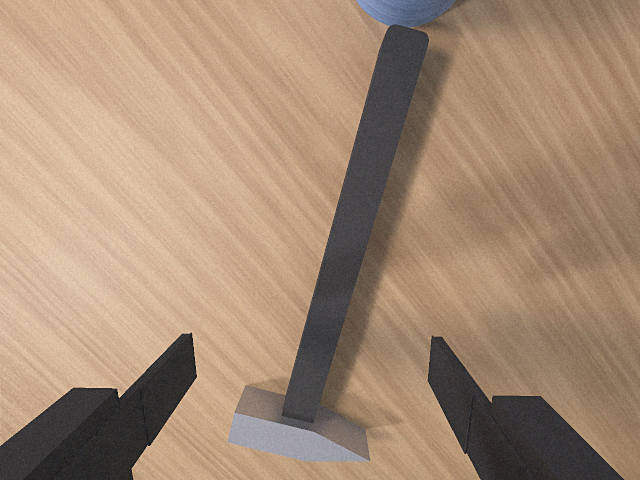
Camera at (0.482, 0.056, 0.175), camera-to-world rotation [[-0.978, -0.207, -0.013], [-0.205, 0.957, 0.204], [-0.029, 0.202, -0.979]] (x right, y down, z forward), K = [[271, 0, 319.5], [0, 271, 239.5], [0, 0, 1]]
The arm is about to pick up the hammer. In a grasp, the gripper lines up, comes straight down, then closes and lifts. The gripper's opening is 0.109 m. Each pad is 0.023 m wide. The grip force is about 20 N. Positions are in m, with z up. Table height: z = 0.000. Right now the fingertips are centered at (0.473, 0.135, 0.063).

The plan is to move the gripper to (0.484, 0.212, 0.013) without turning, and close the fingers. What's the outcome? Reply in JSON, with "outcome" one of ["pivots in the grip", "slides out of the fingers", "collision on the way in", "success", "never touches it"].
{"outcome": "success"}

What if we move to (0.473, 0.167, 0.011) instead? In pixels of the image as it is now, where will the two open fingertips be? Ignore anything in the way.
(225, 349) and (387, 352)

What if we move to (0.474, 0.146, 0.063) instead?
(191, 374) and (421, 378)
